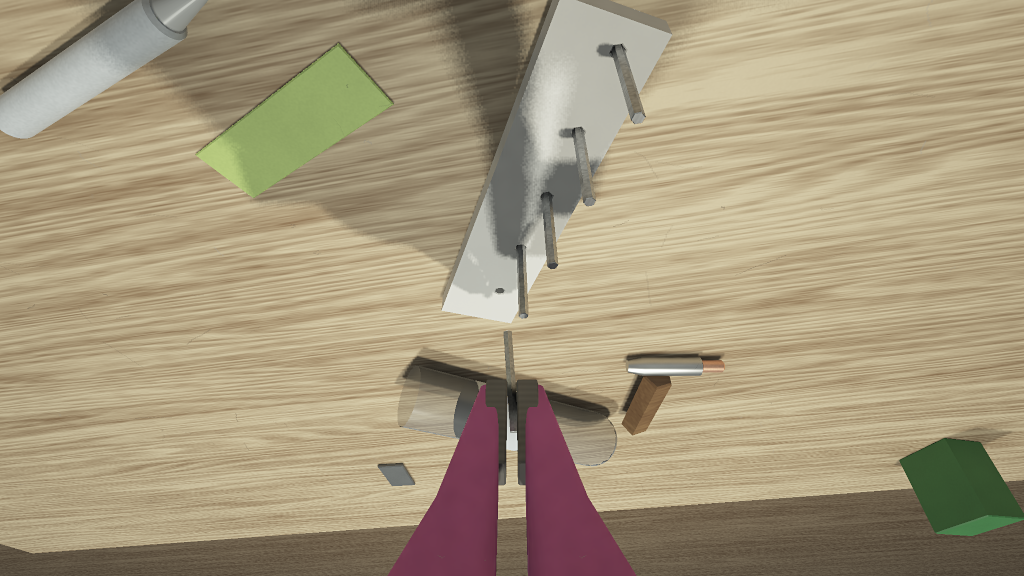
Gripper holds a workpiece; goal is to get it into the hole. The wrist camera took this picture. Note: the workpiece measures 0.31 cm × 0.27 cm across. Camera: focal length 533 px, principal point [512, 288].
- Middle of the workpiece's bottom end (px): [507, 331]
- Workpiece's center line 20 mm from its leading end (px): [511, 393]
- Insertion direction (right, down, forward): [-0.02, -0.77, 0.64]
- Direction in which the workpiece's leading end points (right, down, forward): [-0.07, -0.91, 0.41]
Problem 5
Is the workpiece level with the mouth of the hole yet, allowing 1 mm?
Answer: No
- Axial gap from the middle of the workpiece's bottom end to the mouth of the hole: 25 mm
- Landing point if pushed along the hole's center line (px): [506, 274]
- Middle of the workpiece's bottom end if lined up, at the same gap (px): [500, 347]
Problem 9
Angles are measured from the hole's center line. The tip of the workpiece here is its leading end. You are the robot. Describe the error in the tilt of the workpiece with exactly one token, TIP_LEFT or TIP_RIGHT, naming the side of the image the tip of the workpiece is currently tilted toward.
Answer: TIP_LEFT
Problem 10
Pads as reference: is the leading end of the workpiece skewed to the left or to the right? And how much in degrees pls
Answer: 4° left
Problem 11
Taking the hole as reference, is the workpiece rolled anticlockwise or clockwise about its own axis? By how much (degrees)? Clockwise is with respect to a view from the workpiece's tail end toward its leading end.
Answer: Unclear from this view: probably between 19° clockwise and 25° anticlockwise. I'd look again from closer, or from another side.
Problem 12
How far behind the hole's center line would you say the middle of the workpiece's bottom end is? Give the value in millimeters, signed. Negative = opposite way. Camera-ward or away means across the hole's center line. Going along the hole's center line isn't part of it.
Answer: -9
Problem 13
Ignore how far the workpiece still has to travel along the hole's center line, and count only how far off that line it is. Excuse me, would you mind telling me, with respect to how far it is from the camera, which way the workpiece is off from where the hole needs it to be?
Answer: Too near the camera
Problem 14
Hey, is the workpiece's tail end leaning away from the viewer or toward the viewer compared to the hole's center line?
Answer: Away
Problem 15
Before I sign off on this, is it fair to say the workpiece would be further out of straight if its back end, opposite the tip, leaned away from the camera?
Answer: Yes
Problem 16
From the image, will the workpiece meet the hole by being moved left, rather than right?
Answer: Yes
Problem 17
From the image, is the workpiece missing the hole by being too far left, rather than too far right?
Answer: No
